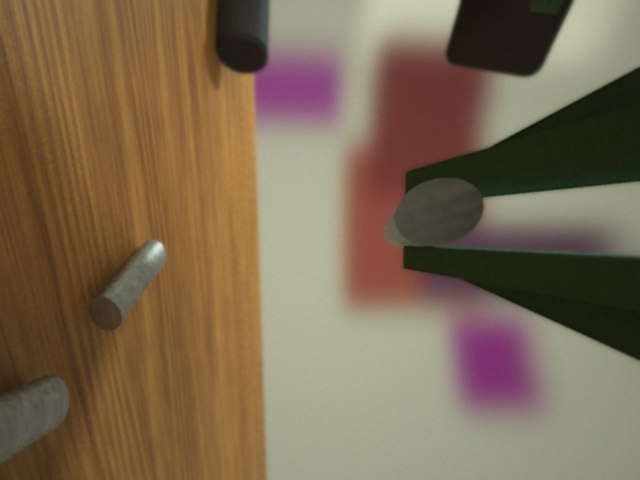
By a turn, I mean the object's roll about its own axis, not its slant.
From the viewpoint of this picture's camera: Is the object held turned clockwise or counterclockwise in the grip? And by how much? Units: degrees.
counterclockwise, 19°
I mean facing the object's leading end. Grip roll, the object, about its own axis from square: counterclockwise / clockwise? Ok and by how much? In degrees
clockwise, 19°
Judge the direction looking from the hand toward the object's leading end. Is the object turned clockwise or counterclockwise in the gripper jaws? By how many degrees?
counterclockwise, 19°
